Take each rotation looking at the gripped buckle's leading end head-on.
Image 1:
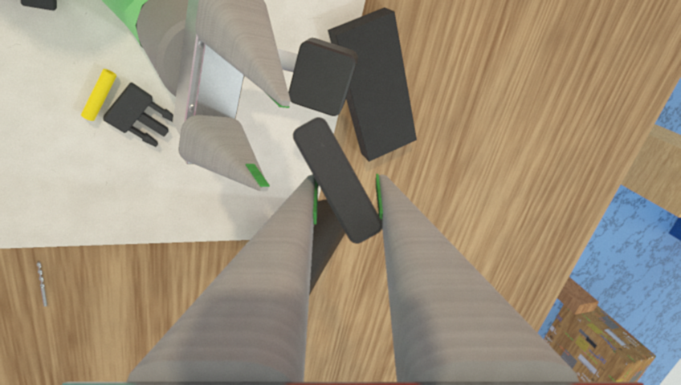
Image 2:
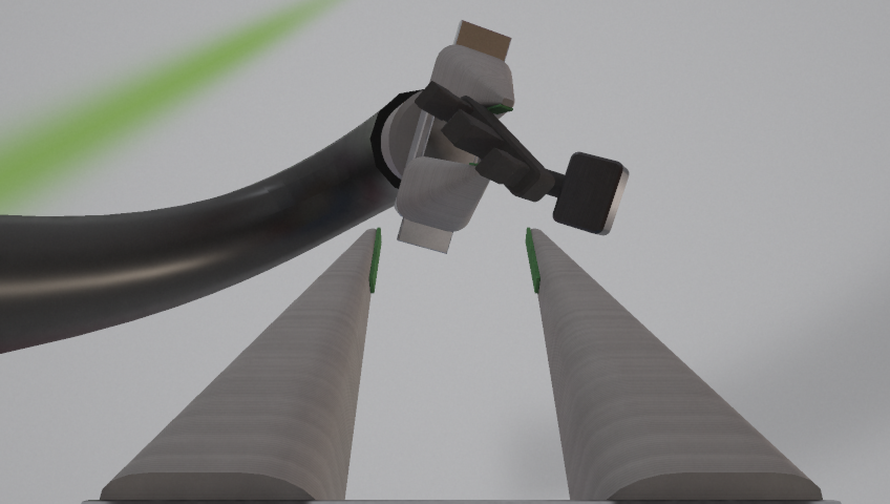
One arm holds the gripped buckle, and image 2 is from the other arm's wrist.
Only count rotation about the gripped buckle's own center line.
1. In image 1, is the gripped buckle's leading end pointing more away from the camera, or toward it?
Away

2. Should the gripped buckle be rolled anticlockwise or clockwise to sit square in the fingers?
Anticlockwise

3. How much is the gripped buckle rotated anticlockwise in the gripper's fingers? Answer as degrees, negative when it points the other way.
-29
